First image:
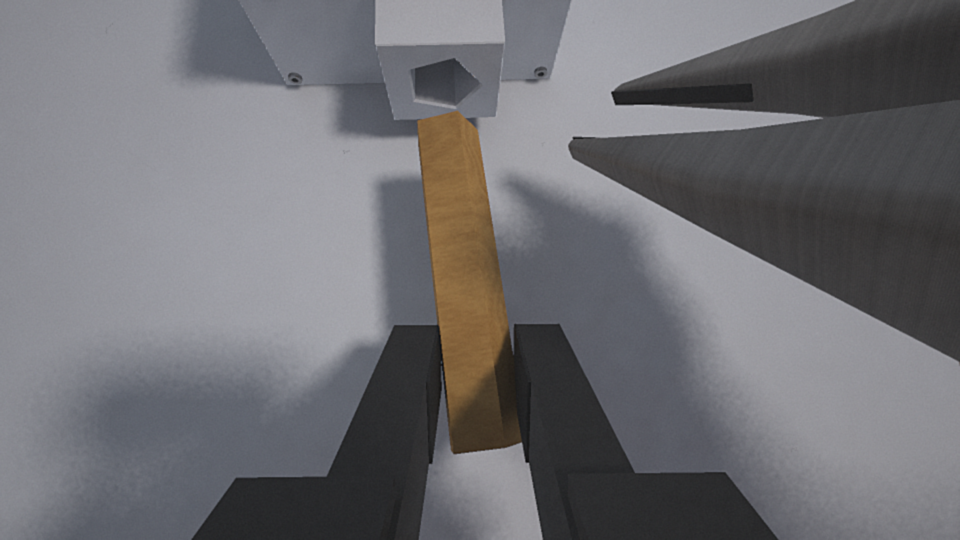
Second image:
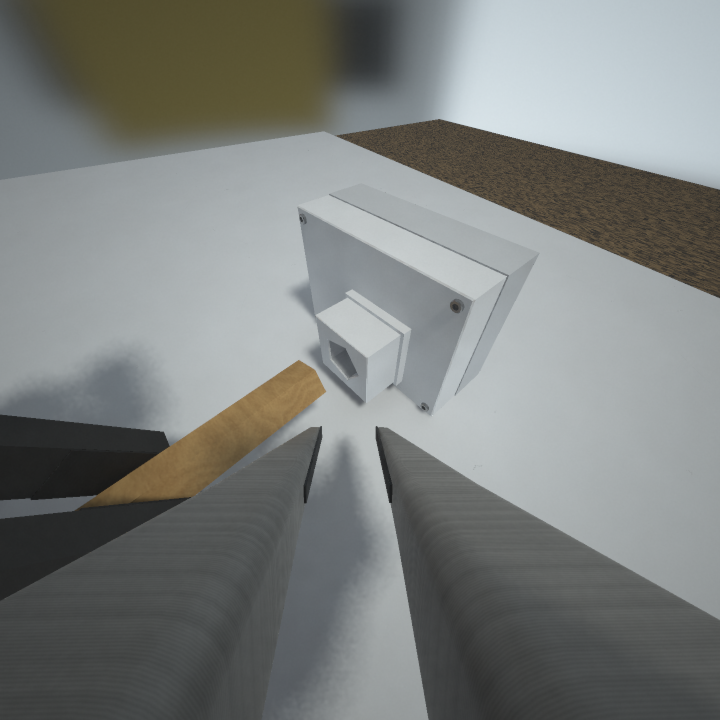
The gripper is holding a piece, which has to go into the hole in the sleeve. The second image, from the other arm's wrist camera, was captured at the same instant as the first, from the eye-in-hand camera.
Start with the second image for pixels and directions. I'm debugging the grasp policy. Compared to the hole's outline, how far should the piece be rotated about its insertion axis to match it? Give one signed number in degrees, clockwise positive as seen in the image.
-5°
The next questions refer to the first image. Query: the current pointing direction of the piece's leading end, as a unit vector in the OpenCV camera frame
[-0.13, -0.94, 0.30]
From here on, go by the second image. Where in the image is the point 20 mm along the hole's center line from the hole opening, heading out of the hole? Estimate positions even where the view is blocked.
[311, 380]
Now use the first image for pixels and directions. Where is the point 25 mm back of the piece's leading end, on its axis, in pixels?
[453, 198]
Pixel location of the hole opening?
[443, 85]
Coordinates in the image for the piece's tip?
[444, 131]
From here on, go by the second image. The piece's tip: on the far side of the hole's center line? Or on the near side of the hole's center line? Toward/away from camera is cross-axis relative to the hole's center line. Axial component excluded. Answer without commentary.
Near side
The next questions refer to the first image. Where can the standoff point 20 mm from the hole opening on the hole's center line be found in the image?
[445, 135]
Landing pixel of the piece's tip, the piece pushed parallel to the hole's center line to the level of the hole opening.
[443, 81]
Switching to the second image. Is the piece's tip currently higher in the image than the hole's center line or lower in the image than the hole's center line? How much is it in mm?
1 mm higher
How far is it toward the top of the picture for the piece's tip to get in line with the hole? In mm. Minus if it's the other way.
-1
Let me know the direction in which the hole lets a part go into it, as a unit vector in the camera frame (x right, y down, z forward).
[0.74, -0.51, 0.43]
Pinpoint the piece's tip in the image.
[311, 378]
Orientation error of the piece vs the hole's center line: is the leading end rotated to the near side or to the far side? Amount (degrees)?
4 degrees to the far side
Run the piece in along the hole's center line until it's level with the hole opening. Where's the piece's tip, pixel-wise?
[341, 358]
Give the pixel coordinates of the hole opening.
[341, 360]
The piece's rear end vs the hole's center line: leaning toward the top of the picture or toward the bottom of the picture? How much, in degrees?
3 degrees down
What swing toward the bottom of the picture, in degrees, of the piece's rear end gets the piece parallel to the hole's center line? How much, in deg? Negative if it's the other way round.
-3
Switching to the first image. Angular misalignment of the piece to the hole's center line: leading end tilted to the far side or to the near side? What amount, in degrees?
2 degrees to the far side
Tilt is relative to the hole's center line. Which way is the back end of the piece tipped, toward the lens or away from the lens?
Toward the lens
